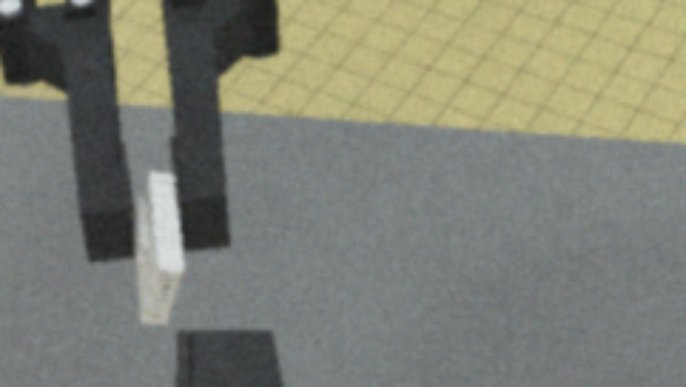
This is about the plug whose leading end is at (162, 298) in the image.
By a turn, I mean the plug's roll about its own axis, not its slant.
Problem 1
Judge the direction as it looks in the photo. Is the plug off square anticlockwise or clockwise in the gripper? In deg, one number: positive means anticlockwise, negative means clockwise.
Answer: -17
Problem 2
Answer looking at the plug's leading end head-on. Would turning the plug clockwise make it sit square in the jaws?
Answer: no
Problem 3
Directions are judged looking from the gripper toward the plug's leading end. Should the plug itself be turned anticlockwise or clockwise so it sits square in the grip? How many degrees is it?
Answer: clockwise, 17 deg
